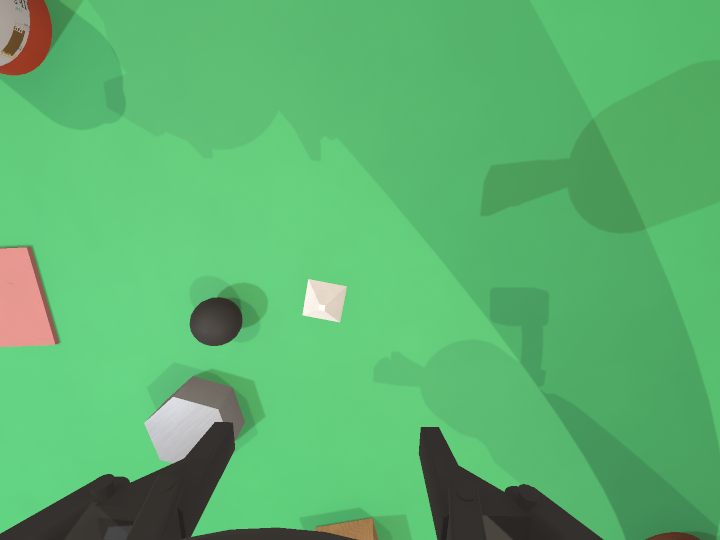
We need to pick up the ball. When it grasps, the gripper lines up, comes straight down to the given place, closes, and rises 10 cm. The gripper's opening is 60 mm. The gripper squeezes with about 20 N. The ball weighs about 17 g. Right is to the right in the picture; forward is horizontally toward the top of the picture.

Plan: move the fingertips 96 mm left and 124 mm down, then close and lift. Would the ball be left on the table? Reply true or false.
true

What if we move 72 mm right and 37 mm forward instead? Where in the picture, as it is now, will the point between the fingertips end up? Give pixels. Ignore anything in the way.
(569, 332)
